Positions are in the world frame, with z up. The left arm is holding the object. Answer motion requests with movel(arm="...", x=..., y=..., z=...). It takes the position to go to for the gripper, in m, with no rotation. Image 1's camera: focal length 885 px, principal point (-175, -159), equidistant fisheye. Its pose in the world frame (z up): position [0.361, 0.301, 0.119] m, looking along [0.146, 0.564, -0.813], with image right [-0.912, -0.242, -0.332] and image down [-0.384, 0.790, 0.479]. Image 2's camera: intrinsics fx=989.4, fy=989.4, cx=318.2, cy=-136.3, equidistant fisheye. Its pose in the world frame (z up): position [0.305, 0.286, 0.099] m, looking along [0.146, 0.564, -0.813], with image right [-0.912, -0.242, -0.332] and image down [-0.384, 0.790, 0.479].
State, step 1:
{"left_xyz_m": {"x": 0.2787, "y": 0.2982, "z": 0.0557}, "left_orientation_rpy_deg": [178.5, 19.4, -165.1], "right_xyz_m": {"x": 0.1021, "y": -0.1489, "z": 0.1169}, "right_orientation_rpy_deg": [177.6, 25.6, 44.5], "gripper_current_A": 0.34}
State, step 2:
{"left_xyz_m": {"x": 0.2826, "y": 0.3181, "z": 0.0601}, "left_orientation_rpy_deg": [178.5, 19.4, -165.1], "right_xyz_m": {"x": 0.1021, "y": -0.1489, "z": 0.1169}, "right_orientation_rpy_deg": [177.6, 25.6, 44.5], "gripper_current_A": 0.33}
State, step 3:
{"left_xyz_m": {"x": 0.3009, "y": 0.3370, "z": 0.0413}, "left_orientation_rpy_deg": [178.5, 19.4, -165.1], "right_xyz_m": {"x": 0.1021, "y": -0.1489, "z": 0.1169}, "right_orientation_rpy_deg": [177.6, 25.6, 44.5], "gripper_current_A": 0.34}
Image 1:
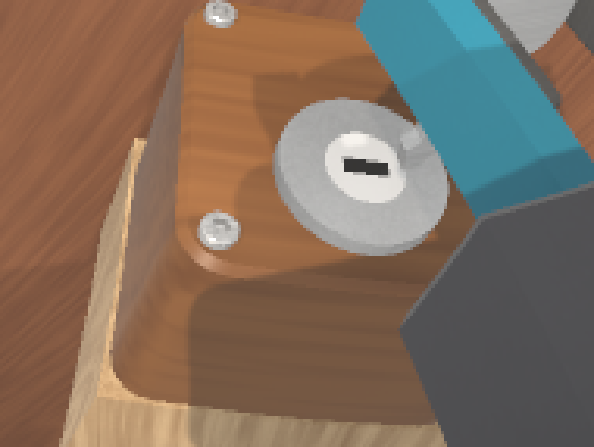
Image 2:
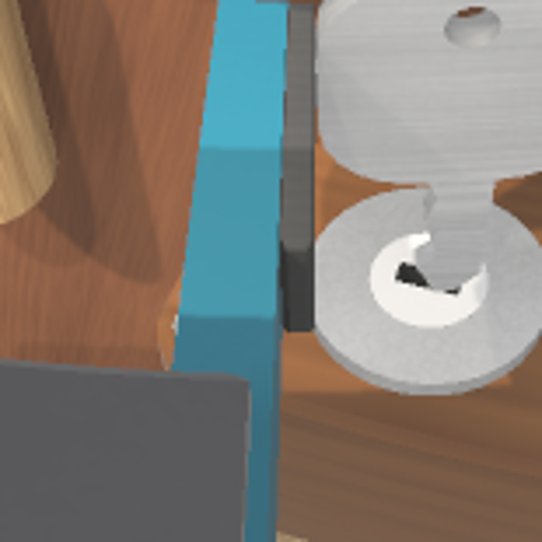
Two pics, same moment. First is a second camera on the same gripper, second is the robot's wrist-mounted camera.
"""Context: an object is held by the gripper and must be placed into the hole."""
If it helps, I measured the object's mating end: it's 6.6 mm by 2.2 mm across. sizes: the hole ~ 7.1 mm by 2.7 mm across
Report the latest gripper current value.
0.34 A
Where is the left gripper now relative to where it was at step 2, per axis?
{"x": 0.0183, "y": 0.0189, "z": -0.0188}
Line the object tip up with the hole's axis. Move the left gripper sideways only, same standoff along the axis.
movel(arm="left", x=0.3030, y=0.3376, z=0.0362)
